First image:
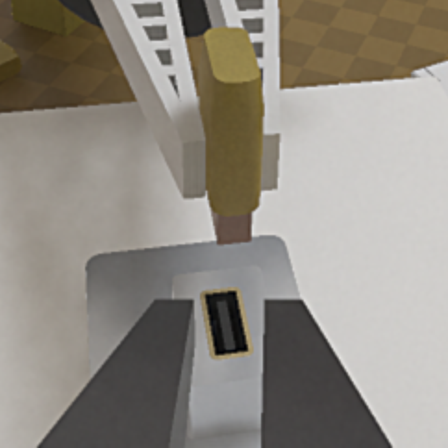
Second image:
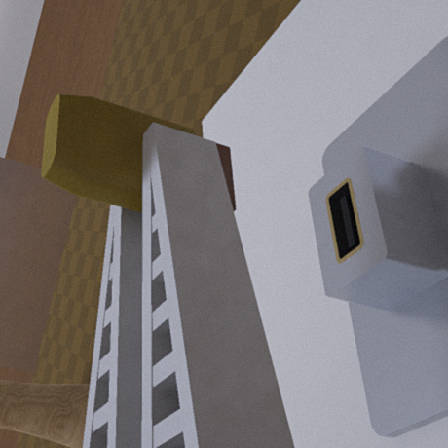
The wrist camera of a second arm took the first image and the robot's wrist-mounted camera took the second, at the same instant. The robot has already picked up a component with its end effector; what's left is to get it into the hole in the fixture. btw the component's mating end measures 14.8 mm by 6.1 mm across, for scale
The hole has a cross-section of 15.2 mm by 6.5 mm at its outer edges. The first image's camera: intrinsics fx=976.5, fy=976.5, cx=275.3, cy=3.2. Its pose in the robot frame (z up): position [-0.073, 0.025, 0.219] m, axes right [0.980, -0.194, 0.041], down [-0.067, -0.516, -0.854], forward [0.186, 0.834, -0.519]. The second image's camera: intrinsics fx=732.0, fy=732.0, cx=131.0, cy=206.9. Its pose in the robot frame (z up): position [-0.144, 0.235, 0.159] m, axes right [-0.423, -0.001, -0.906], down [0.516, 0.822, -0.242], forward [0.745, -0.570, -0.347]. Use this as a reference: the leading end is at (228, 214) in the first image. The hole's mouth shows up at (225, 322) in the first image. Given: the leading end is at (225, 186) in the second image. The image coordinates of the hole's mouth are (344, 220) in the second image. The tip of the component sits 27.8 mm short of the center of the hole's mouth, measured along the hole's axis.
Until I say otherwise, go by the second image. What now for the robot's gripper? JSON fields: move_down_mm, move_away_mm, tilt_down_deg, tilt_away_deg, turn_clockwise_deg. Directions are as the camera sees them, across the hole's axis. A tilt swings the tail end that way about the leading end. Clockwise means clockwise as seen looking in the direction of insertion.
{"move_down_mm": -0.2, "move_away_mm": 0.1, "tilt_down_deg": 0, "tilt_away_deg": 0, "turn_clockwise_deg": 0}
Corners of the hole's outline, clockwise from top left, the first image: (204, 294), (236, 290), (249, 351), (214, 356)
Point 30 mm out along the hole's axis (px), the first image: (228, 206)
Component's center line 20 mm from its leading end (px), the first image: (230, 126)
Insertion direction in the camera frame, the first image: [-0.04, 0.85, 0.52]
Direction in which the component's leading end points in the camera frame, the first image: [-0.04, 0.85, 0.52]
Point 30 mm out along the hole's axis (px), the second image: (215, 182)
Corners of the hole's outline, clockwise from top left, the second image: (328, 197), (348, 181), (361, 244), (339, 259)
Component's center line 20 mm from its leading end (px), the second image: (129, 158)
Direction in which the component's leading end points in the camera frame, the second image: [0.91, 0.24, 0.35]
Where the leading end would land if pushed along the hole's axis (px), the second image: (344, 220)
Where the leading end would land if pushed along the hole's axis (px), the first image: (225, 321)
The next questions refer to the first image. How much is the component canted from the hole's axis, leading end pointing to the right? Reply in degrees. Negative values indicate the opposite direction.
0
